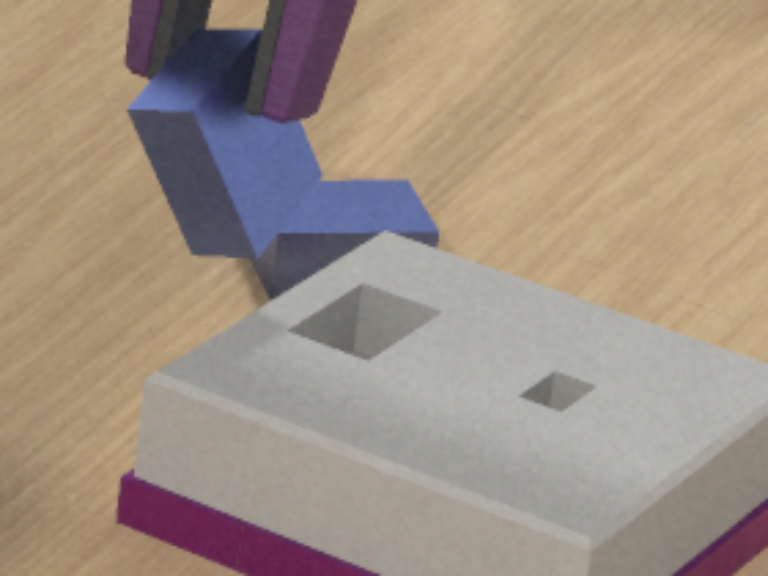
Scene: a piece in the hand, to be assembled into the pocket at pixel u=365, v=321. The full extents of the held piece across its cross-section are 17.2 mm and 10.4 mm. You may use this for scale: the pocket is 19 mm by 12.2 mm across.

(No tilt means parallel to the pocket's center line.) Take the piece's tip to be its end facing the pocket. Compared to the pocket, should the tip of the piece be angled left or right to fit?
Left.

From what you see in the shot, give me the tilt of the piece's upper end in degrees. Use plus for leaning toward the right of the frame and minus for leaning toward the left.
-25°

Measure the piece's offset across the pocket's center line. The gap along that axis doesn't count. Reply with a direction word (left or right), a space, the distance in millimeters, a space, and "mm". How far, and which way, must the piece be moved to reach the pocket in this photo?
right 15.3 mm

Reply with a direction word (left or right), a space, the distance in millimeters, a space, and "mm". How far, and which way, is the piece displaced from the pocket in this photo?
left 15.3 mm

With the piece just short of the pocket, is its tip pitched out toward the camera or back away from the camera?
Back away from the camera

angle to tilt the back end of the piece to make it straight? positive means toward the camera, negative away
-10°

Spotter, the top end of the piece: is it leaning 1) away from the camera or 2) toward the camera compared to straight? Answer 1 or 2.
2
